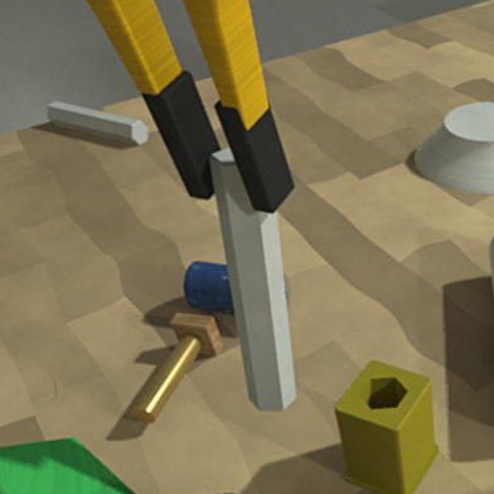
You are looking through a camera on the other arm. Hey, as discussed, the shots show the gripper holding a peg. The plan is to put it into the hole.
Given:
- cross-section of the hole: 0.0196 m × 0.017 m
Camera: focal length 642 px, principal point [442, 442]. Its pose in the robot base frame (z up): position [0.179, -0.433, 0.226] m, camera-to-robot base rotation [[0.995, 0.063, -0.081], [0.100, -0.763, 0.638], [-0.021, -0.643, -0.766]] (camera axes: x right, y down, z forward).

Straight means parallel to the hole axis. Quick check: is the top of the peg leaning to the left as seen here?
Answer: No.
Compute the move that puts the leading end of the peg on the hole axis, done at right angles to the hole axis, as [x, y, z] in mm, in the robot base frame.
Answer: [41.3, 10.4, 0.0]
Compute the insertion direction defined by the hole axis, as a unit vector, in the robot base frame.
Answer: [0.00, 0.00, -1.00]
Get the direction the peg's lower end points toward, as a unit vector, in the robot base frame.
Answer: [-0.06, -0.18, -0.98]
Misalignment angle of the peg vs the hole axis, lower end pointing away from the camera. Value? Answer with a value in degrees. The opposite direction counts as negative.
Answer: -8
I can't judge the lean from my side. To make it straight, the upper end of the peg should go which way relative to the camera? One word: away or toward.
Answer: toward
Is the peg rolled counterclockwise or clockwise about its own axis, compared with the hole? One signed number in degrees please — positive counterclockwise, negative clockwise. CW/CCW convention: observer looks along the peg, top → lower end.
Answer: 3
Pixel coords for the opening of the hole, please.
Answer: [383, 393]
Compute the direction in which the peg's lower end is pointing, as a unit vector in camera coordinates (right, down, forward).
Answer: [-0.06, 0.76, 0.64]
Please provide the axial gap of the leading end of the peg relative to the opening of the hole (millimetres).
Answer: 3.4
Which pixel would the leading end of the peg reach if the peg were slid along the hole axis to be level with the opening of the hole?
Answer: [274, 406]
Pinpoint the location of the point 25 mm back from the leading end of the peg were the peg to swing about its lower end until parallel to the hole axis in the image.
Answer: [257, 351]
